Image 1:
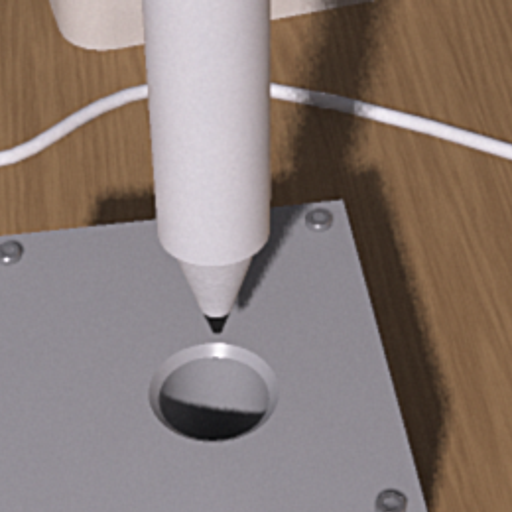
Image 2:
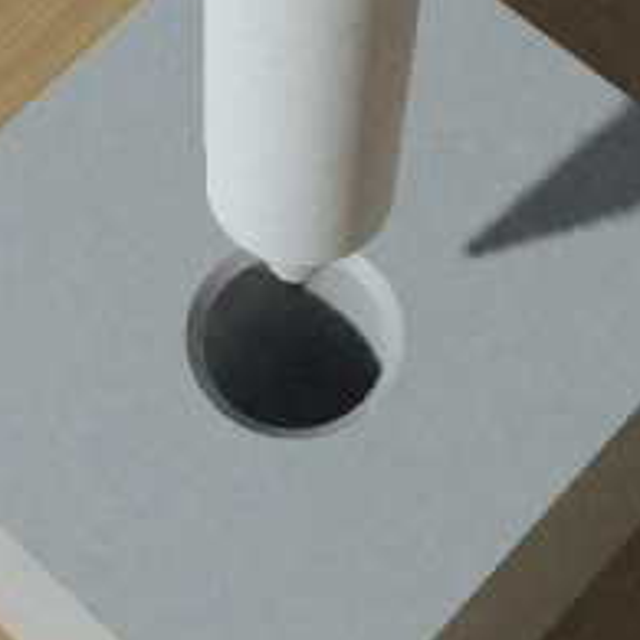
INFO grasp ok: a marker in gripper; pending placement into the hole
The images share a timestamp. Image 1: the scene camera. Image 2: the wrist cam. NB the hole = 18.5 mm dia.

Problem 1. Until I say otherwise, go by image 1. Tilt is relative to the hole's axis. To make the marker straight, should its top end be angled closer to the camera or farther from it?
It should be angled closer to the camera.
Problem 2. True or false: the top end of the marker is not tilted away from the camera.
False
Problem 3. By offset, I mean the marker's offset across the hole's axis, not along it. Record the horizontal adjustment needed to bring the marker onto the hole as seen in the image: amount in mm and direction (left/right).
1 mm left
